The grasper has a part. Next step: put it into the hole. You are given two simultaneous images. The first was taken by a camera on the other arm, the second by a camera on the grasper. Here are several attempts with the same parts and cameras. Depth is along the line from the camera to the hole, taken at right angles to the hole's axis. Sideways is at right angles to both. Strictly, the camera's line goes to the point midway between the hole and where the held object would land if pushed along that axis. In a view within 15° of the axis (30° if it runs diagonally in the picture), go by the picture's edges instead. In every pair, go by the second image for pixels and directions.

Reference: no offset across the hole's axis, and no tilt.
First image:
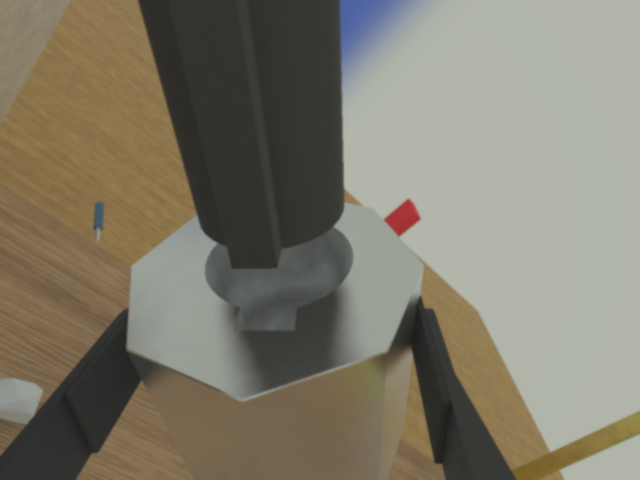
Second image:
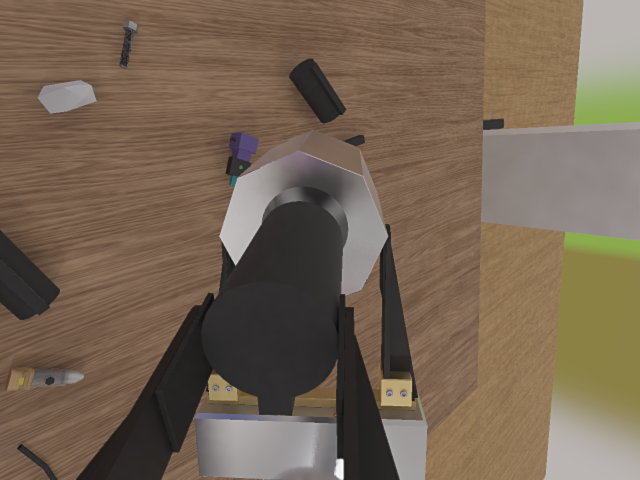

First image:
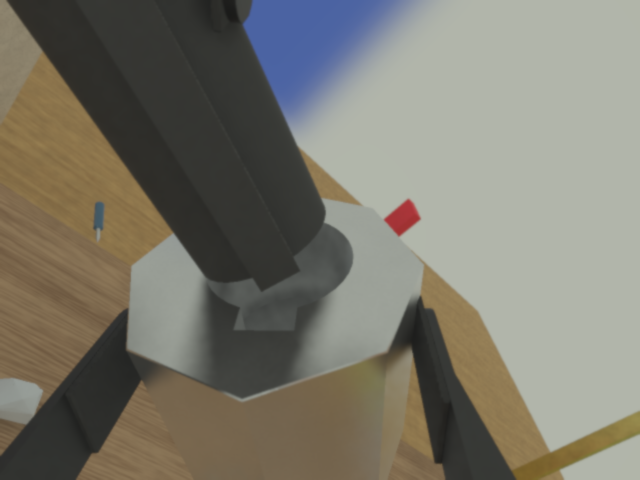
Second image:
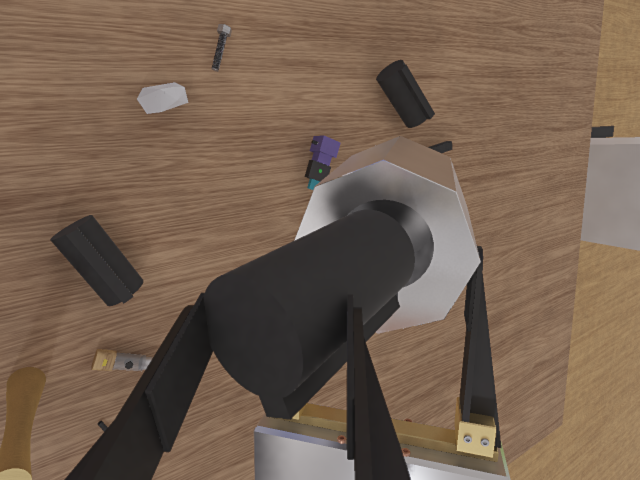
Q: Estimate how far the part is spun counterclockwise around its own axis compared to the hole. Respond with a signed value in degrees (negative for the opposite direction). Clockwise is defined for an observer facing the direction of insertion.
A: +22
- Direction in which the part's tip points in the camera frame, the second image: [0.56, -0.28, 0.78]

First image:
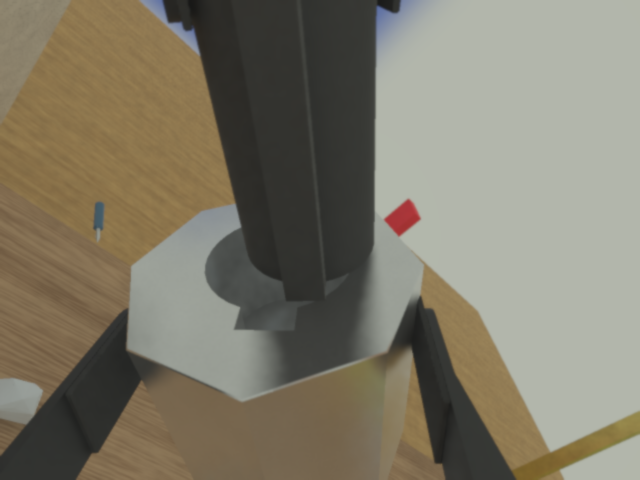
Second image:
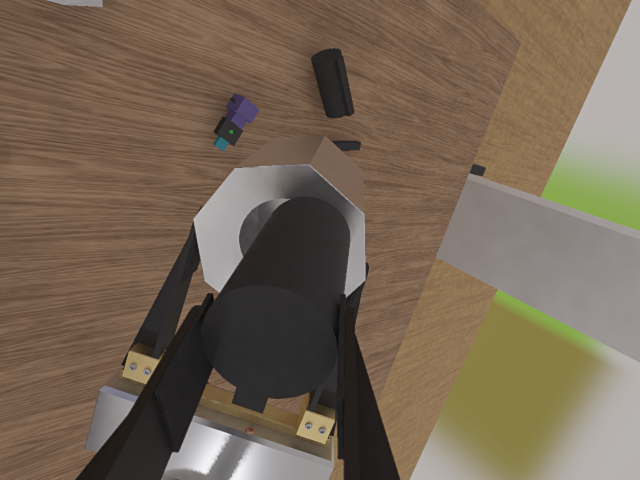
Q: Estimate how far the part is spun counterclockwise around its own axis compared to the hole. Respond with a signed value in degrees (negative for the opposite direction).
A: +1
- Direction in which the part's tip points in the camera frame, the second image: [0.12, -0.39, 0.91]
